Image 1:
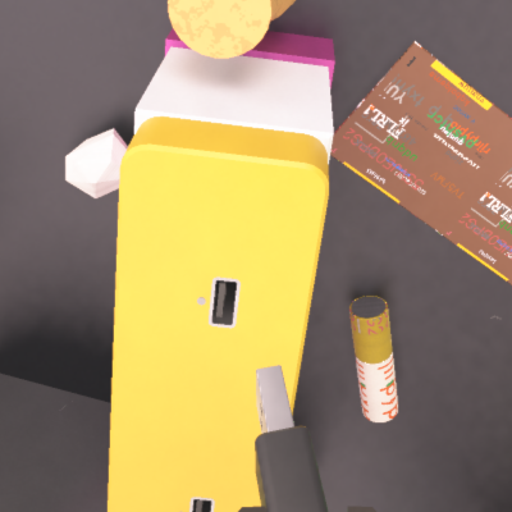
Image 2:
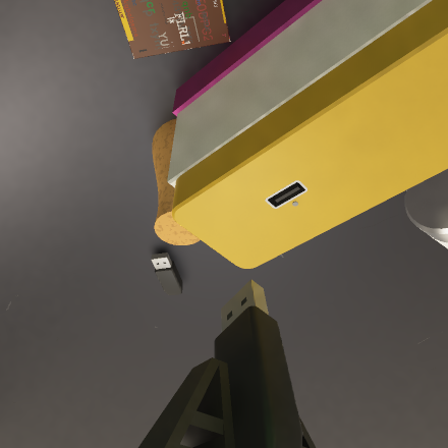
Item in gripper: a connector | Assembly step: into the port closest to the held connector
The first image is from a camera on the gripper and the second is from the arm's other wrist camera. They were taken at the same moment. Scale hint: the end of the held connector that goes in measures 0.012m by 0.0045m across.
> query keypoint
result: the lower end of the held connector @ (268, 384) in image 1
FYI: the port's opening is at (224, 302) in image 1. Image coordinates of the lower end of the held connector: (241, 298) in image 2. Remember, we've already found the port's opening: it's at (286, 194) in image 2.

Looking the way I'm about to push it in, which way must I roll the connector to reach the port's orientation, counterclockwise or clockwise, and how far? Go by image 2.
Clockwise, 8°.
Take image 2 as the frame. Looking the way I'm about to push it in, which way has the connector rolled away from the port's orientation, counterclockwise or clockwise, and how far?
Counterclockwise, 8°.
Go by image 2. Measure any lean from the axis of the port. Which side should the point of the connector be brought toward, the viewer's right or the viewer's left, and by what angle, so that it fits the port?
The viewer's right, 4°
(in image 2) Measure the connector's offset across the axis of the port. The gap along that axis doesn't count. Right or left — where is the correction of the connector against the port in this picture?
Right
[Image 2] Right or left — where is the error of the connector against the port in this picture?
Left
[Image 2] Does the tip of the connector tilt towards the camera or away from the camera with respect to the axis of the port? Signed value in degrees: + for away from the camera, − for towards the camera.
21
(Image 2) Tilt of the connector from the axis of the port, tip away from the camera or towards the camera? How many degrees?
21° away
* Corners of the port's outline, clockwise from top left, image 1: (215, 279), (237, 281), (232, 325), (211, 323)
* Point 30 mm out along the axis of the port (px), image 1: (208, 397)
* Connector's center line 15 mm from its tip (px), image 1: (284, 466)
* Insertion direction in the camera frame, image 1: [0.00, -0.40, 0.92]
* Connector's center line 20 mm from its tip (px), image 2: (248, 358)
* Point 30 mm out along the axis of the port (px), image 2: (300, 270)
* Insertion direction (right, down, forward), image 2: [0.00, -0.61, 0.79]
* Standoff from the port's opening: 3.8 cm
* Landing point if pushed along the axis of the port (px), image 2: (236, 195)
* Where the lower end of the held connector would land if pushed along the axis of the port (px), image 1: (276, 262)
